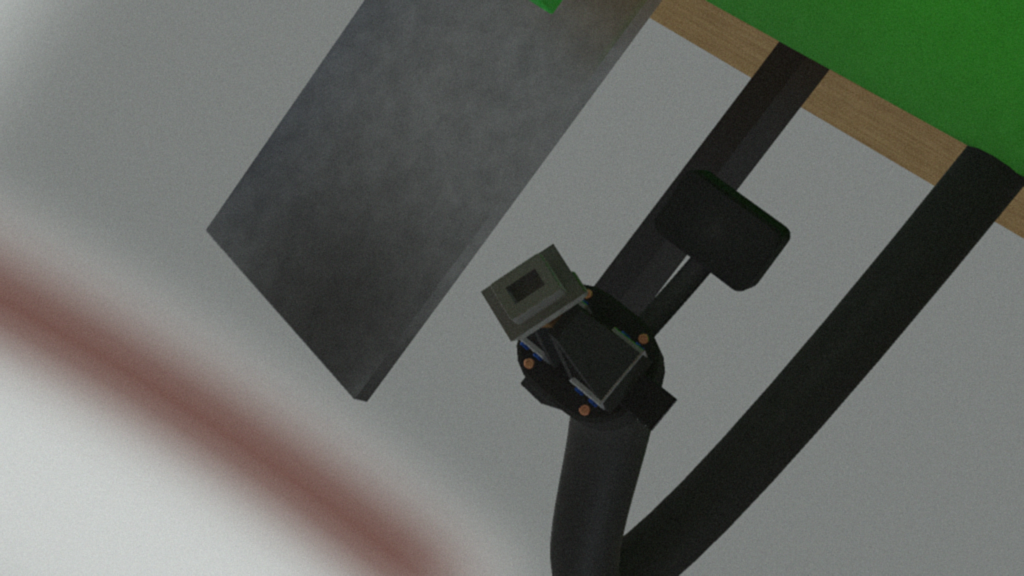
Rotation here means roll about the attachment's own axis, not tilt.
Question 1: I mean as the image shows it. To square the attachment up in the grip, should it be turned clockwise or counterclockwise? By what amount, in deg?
18 degrees counterclockwise
